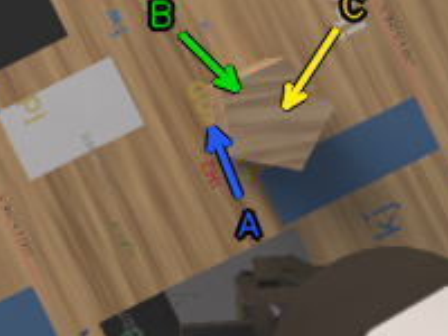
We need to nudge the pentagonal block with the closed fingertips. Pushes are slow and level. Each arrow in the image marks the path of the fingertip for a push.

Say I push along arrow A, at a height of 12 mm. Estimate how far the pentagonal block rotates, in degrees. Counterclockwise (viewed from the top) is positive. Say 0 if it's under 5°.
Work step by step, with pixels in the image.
The push goes from (238, 195) to (212, 129).
In the image, it goes mostly up.
The center of mass is at (264, 114).
The push's line passes left of the center of mass.
Pushing up, left of the center of mass, turns it clockwise.
Answer: -37
